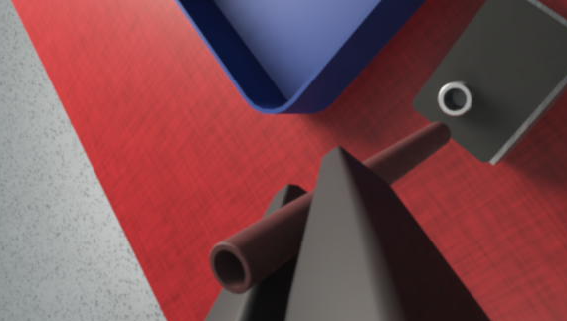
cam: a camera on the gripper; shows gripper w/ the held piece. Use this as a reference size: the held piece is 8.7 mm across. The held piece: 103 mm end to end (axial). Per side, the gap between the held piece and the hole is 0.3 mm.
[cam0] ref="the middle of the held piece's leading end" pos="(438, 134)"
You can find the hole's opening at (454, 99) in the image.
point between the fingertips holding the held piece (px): (331, 186)
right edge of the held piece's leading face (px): (450, 135)
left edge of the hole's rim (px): (442, 99)
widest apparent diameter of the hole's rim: 24 px
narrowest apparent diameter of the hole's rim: 23 px
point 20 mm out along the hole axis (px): (443, 104)
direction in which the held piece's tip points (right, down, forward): [0.50, -0.25, 0.83]
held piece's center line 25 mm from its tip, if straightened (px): (418, 146)
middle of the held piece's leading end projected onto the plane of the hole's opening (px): (455, 123)
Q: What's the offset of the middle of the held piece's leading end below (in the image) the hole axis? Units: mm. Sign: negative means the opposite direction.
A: +9.3
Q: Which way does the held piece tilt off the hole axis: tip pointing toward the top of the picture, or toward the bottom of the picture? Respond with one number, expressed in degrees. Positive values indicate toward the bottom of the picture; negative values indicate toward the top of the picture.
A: -4
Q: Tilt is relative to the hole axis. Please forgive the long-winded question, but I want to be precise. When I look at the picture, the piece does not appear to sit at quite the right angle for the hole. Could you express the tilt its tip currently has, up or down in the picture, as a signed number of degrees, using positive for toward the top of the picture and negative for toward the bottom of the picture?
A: +4°
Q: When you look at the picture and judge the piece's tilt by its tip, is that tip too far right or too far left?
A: The tip is too far right.
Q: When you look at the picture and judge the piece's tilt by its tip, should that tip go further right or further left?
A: The tip should go further left.
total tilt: 6 degrees
